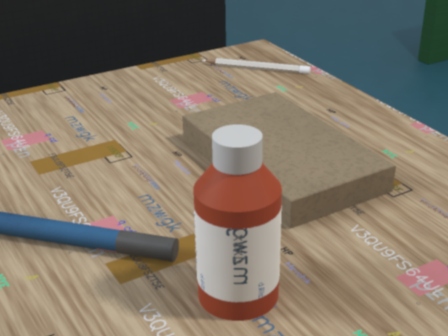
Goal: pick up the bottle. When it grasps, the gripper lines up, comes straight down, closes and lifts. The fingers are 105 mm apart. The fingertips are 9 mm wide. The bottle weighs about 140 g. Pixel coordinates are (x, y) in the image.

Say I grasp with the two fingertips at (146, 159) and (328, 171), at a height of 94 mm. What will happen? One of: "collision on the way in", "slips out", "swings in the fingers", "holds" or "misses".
holds
